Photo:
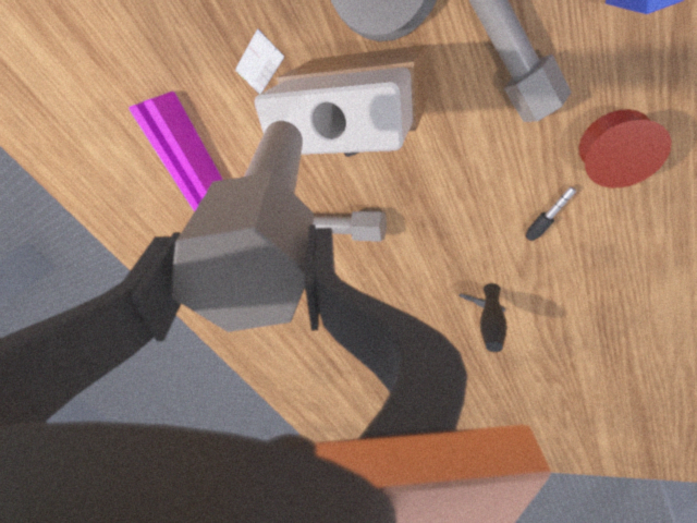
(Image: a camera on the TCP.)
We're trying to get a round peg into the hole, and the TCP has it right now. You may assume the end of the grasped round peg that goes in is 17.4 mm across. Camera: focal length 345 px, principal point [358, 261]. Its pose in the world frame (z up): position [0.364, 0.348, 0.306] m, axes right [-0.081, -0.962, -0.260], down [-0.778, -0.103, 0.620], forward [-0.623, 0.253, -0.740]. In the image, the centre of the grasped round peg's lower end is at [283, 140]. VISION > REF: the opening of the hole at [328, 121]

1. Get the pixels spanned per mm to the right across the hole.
1.7
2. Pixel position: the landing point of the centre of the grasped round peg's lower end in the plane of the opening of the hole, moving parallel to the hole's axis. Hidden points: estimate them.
[317, 111]
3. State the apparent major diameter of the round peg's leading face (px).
41
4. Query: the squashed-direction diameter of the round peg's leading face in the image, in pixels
37
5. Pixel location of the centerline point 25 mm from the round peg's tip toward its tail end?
[277, 161]
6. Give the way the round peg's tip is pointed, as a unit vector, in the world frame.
[-0.02, 0.34, -0.94]
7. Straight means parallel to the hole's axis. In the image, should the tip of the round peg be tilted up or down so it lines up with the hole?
up
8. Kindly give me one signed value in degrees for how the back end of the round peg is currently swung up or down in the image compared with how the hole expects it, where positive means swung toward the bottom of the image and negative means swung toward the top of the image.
-3°
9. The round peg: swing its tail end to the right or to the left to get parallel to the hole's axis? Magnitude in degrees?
19° left
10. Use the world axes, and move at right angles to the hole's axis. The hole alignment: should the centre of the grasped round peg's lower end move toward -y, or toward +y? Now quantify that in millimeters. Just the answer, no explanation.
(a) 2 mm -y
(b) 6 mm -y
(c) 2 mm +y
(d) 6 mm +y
b
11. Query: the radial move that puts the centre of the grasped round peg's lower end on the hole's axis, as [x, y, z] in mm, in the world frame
[-5.4, -5.7, 0.0]
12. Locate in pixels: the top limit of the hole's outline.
[327, 102]
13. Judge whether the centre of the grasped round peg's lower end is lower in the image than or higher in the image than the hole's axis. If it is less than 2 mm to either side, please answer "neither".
higher
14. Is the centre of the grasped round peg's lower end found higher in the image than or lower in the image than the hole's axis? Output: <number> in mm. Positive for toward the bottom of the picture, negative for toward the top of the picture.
-5
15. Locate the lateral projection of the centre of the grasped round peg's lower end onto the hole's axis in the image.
[297, 152]
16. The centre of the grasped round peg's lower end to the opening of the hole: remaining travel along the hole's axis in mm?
44 mm
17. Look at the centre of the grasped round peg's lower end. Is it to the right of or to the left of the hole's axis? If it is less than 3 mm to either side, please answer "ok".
left
